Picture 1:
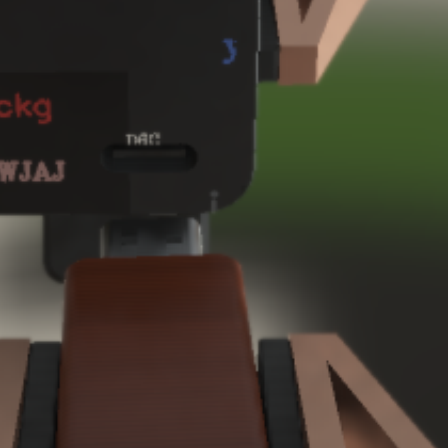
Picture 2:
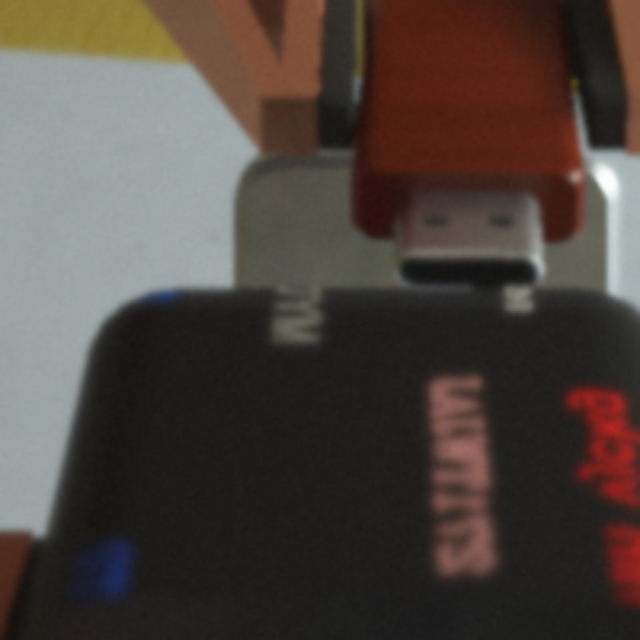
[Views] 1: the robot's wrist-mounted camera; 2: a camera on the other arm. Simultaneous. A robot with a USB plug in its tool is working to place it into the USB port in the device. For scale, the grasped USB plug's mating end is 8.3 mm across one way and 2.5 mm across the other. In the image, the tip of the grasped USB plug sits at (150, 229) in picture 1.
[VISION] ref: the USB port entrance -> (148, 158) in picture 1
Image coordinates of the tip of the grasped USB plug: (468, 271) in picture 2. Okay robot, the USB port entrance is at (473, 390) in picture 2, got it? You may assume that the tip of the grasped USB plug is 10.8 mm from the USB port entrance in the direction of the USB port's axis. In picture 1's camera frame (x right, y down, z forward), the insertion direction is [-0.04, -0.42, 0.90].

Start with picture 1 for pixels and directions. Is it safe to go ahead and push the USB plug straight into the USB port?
Yes. It's lined up and straight, so push it straight in.
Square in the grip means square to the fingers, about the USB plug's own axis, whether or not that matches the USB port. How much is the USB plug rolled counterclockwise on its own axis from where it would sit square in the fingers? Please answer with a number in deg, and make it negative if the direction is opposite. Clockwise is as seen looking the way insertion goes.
0
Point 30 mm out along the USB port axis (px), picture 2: (452, 114)
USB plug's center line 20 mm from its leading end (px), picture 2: (466, 105)
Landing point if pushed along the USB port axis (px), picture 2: (477, 387)
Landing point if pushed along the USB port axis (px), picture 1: (151, 160)
